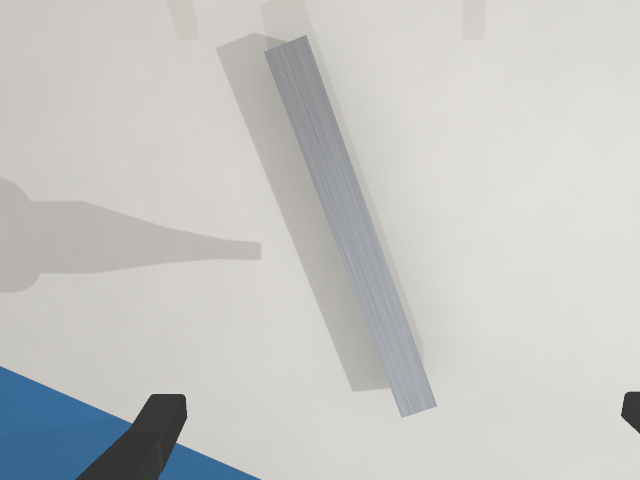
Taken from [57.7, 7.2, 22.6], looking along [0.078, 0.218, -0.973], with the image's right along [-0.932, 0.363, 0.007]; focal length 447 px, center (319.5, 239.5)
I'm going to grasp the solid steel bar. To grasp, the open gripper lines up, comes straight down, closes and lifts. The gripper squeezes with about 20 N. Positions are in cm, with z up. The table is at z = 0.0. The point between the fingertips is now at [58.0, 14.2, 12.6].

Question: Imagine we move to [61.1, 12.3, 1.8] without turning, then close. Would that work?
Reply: Yes

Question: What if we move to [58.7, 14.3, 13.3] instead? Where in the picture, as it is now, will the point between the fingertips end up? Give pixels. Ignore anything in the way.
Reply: [382, 433]

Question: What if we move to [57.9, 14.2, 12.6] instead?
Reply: [409, 403]

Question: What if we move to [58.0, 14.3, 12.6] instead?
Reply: [406, 409]

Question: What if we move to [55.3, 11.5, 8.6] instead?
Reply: [433, 235]

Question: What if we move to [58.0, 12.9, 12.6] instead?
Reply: [388, 362]
